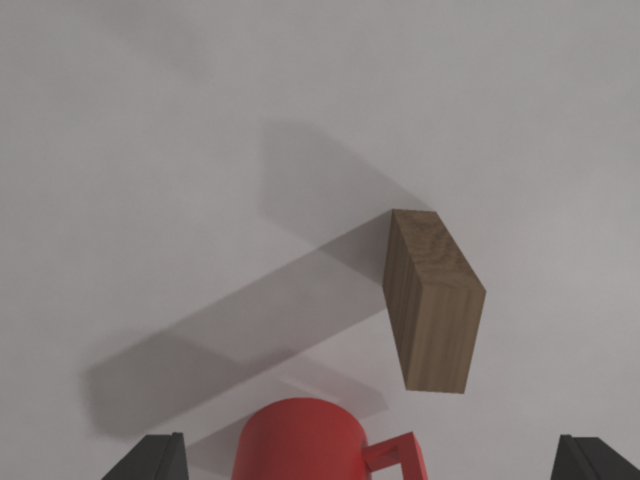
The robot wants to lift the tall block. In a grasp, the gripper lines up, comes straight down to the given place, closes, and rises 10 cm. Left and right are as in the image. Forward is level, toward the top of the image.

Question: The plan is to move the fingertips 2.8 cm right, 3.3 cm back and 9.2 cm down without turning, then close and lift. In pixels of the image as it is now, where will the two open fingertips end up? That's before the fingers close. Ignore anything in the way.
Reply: (321, 345) and (514, 345)

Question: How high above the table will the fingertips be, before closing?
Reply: 4.5 cm

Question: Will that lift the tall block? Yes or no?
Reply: Yes
